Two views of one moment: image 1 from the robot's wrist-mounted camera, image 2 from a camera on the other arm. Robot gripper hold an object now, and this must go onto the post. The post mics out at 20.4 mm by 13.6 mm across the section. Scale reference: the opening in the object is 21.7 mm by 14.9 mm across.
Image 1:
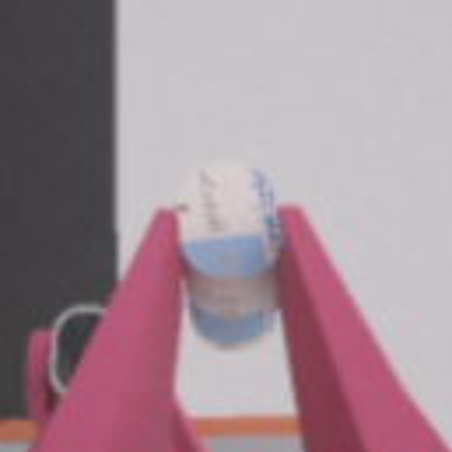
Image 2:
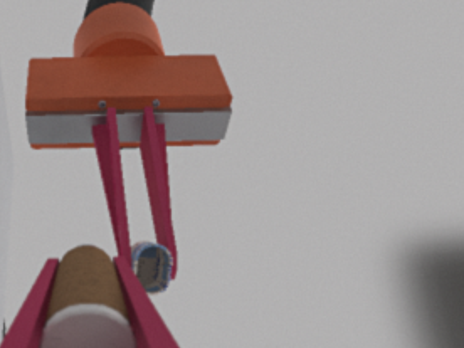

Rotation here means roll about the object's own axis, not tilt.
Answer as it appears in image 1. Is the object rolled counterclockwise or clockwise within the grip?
counterclockwise
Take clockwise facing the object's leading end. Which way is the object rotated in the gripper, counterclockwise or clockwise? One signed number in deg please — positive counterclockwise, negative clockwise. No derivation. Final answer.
-6
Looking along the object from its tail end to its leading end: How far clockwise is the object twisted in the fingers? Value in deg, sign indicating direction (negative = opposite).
-6
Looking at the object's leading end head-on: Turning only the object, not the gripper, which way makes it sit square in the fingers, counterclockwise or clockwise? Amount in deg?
counterclockwise, 6 deg
